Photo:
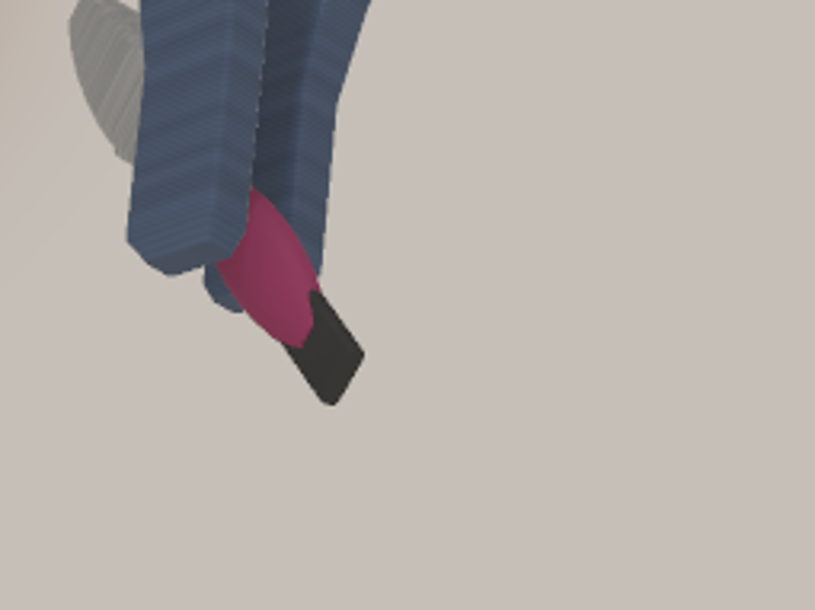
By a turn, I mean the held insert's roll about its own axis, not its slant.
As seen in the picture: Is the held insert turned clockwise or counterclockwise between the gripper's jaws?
Counterclockwise

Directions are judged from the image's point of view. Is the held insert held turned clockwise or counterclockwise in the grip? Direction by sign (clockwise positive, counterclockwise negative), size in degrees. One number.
-13

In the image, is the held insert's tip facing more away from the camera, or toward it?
Toward
